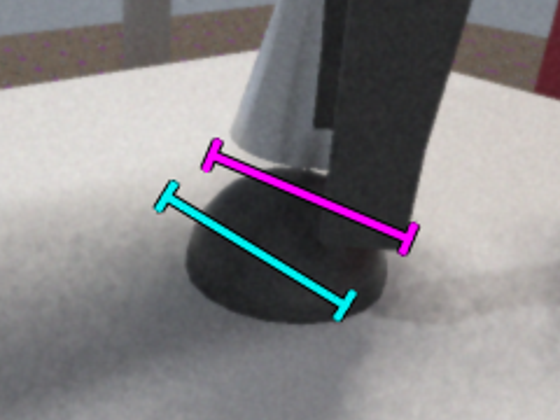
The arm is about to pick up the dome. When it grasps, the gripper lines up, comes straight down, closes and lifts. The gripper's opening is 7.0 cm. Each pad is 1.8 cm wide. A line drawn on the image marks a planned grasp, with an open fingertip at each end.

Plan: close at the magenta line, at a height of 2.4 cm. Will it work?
No
